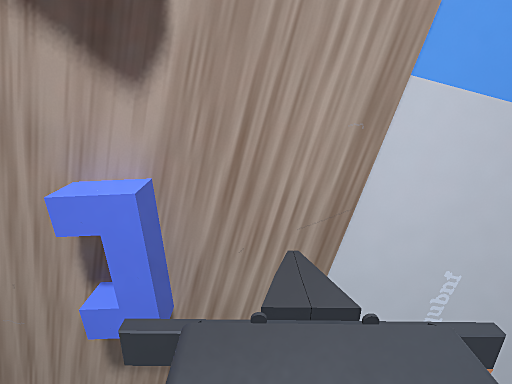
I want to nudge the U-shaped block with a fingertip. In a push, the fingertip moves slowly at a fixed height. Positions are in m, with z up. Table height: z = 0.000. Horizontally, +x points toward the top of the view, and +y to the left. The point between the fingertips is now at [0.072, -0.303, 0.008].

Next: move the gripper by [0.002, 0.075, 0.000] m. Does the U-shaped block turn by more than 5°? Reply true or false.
false

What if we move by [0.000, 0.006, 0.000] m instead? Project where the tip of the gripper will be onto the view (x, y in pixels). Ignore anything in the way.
[280, 260]

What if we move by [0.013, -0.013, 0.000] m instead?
[321, 236]

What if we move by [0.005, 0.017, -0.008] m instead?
[257, 243]

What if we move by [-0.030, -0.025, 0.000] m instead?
[337, 310]

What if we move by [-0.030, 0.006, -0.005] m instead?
[276, 304]

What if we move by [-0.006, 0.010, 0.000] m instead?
[271, 271]
